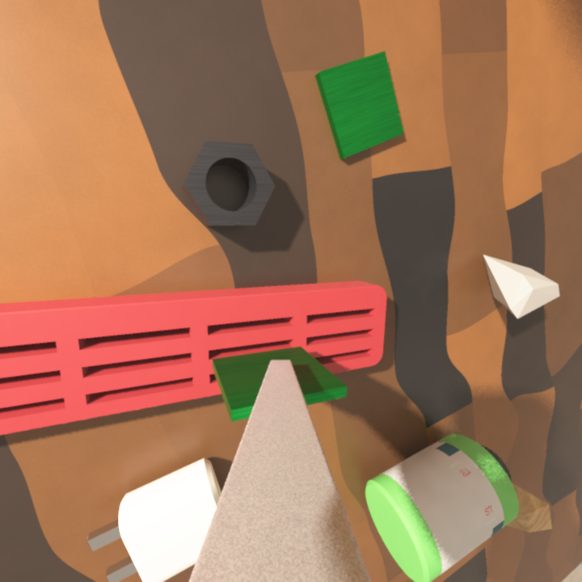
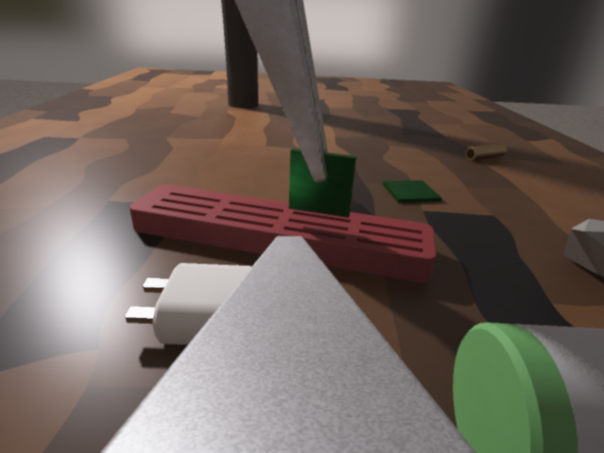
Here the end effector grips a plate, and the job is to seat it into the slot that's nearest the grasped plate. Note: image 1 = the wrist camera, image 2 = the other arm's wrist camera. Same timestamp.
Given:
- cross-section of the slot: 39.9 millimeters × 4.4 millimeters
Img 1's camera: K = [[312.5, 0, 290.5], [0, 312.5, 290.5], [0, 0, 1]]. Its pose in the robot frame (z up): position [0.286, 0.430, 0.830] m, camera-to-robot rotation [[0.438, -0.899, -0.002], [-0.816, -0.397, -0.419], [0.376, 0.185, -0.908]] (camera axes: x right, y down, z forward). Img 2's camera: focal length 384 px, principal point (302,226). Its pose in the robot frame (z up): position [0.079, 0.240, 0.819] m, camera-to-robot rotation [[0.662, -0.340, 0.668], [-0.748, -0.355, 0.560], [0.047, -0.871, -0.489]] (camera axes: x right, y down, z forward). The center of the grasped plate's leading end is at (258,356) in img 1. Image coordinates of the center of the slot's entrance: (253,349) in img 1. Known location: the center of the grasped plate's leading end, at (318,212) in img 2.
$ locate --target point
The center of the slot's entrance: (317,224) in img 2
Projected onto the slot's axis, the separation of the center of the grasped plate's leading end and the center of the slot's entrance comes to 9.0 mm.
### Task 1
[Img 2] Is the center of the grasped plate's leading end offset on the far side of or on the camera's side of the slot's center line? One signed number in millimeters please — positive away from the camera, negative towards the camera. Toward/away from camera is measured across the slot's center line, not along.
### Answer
0.0
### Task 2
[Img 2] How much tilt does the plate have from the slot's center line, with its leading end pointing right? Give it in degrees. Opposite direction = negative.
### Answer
0
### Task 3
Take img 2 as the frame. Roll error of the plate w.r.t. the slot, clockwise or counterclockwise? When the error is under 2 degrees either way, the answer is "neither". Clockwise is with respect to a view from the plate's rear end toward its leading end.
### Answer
neither
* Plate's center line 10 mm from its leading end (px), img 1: (265,365)
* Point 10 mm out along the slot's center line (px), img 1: (259,357)
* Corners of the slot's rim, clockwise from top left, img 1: (208,350), (293,339), (293,347), (208,360)
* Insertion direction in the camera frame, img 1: [-0.38, -0.19, 0.91]
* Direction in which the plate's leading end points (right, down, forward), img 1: [-0.37, -0.19, 0.91]
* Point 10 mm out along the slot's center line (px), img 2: (318,210)
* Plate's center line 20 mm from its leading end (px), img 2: (321,183)
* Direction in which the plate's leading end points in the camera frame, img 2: [-0.04, 0.87, 0.49]
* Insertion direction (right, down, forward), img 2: [-0.05, 0.87, 0.49]
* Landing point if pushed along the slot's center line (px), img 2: (317,224)
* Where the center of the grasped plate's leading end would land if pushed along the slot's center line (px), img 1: (253,349)
